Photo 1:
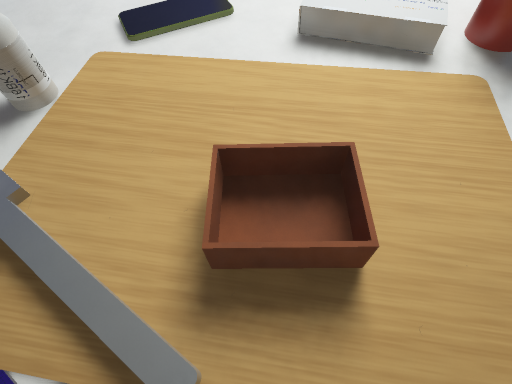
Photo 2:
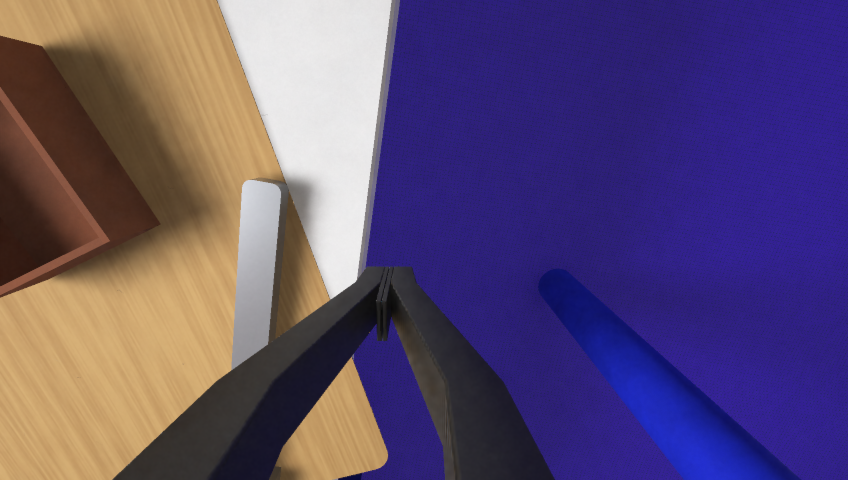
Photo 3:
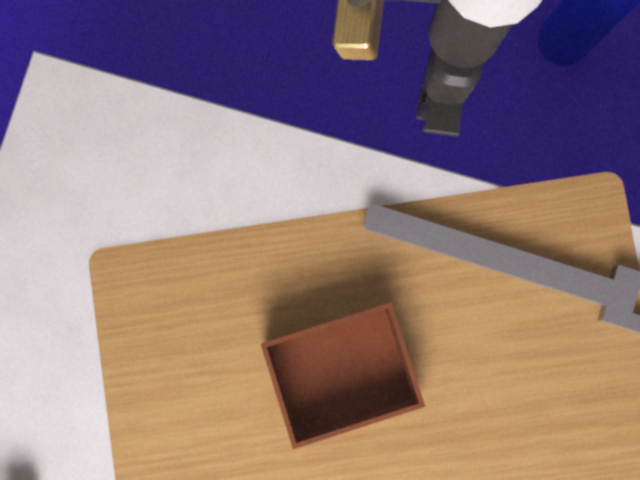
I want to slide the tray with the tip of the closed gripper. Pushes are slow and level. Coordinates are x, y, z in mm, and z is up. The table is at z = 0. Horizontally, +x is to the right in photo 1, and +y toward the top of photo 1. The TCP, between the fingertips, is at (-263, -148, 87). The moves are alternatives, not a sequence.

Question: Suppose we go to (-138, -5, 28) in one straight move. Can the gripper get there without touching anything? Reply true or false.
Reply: false

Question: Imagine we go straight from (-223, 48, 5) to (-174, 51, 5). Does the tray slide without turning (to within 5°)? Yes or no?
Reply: No

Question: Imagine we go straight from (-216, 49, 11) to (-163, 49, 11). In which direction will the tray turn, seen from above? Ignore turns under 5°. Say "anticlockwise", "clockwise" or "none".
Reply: clockwise

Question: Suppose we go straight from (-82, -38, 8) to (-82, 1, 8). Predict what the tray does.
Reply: It slides, and turns counterclockwise by about 20° (seen from above).

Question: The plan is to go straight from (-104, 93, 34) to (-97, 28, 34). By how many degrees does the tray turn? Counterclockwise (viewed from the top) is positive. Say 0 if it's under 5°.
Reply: -38
